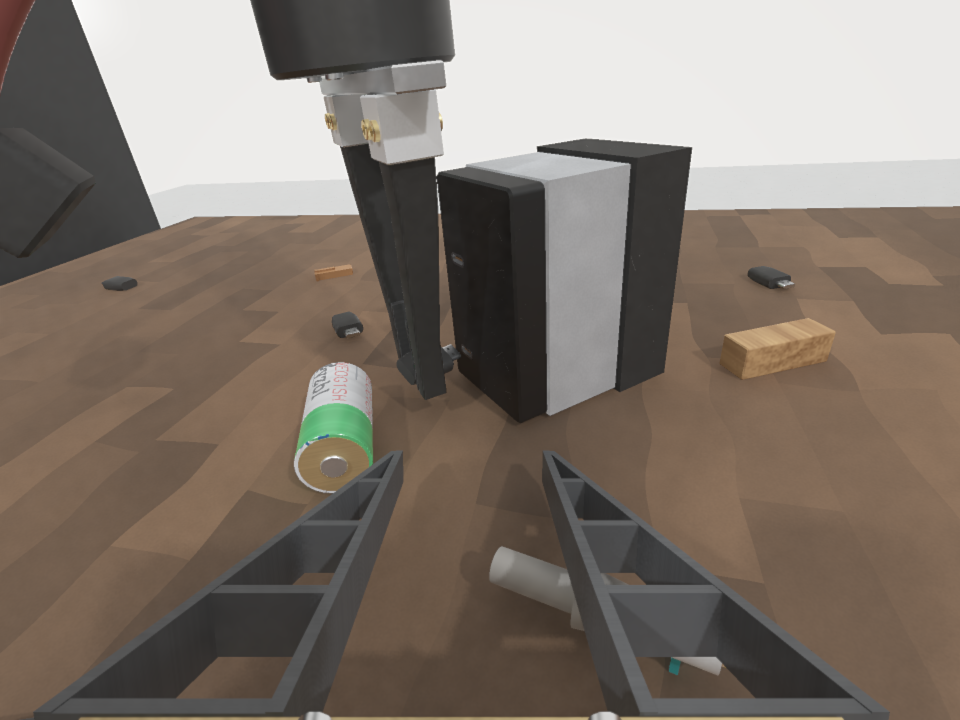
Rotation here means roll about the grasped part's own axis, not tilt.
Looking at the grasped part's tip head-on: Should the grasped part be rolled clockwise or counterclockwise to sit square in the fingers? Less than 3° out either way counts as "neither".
clockwise
